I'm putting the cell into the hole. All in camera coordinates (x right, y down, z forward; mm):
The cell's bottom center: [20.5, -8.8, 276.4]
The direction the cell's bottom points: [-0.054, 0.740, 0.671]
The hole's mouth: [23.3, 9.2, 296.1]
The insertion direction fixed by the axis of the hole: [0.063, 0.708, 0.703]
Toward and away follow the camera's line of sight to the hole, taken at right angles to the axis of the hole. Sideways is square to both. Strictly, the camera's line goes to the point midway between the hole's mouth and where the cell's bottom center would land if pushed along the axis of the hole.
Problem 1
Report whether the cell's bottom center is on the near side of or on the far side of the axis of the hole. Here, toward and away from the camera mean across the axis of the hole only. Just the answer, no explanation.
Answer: near side
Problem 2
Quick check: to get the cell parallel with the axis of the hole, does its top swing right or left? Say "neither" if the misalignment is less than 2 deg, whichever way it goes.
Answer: left
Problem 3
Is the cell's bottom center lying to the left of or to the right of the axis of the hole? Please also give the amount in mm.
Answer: 1.1 mm left
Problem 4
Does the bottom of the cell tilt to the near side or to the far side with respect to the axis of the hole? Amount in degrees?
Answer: 3 deg to the near side
